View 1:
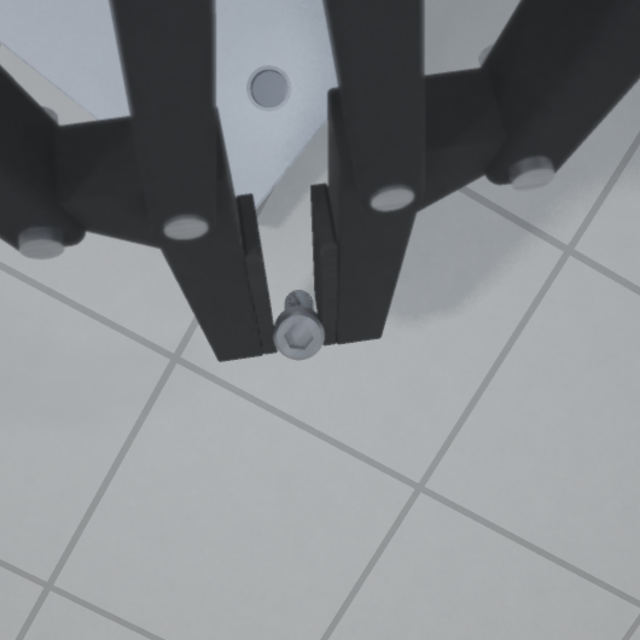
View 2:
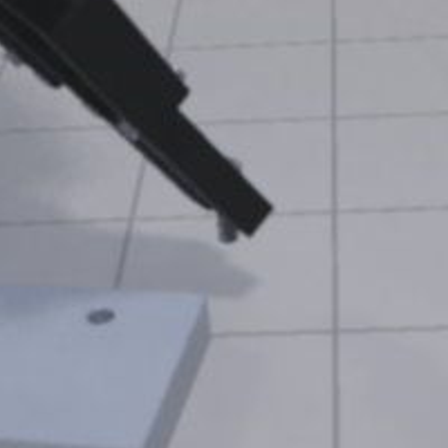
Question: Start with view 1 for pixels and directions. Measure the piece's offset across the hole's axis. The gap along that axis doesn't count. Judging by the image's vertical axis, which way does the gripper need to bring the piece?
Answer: Up

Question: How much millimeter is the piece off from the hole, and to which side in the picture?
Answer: 5.0 mm to the right

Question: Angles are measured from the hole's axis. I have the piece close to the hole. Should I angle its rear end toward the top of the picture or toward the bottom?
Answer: Top

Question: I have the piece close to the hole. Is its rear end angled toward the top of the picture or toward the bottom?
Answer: Bottom
